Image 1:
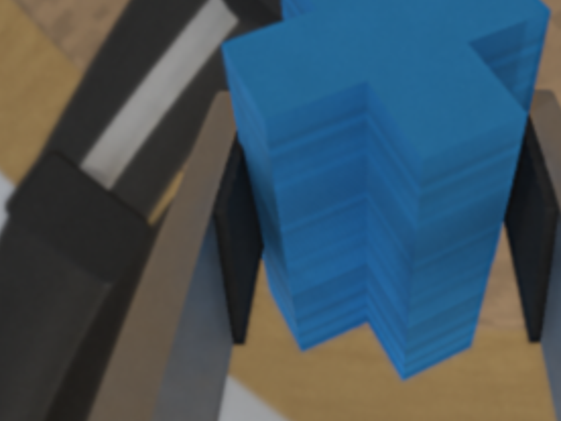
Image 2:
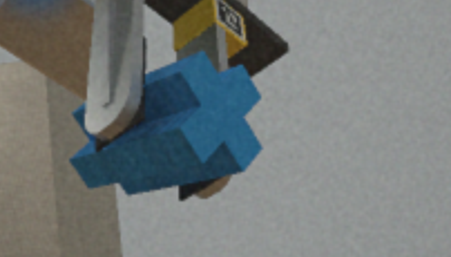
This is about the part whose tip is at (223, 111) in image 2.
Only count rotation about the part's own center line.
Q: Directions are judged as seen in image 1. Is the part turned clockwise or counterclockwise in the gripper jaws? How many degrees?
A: Counterclockwise, 28.0°

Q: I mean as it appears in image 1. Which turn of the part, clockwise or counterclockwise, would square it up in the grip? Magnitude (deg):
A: Clockwise, 28.0°

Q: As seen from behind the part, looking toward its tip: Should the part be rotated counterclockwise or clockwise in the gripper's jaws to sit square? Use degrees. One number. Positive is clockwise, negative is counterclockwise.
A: 28.0

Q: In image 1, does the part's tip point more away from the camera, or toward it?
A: Away
